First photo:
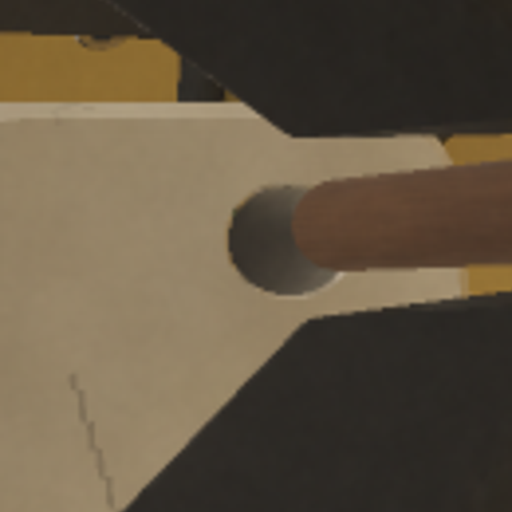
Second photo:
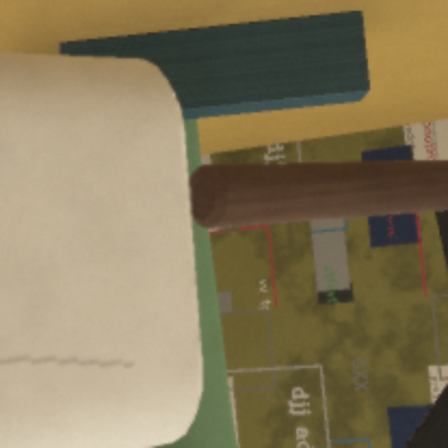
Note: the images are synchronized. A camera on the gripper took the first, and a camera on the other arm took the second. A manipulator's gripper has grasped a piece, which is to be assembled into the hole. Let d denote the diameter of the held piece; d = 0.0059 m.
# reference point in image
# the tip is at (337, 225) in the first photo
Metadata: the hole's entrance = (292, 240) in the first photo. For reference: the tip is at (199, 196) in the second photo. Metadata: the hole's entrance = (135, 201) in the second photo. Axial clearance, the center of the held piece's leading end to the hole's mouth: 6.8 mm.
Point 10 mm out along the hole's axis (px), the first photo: (358, 225)
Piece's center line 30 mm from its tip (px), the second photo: (406, 186)
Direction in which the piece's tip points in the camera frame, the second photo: [-0.78, 0.08, -0.62]
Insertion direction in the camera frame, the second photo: [-0.82, 0.08, -0.57]
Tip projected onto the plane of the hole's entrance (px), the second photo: (137, 200)
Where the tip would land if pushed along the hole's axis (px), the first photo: (292, 235)
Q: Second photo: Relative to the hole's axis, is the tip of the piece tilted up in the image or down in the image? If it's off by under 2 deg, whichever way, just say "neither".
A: neither
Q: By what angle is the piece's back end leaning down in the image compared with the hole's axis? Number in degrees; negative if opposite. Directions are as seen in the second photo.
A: 0
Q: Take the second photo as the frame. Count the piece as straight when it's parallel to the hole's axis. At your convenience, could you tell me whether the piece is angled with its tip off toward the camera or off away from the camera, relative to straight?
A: Toward
